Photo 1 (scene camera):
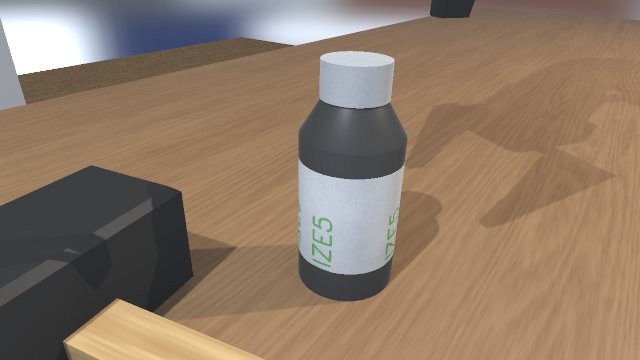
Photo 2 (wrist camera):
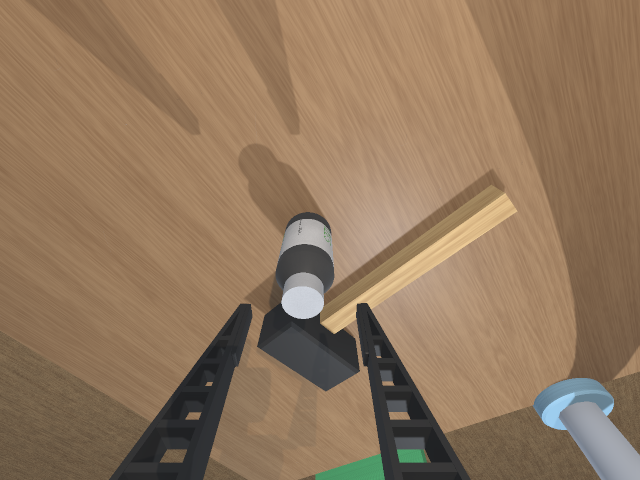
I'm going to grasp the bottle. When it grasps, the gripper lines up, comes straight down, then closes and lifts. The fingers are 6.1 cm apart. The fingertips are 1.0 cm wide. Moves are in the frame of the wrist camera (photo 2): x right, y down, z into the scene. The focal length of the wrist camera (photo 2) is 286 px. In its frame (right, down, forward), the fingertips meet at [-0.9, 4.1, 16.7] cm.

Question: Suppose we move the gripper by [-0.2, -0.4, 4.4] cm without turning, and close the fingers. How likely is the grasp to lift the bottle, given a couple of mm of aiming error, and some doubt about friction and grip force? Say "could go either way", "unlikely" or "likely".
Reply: could go either way

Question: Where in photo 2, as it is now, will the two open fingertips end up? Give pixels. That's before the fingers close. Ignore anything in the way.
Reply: [262, 290] and [345, 289]

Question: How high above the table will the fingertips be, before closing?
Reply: 7.8 cm
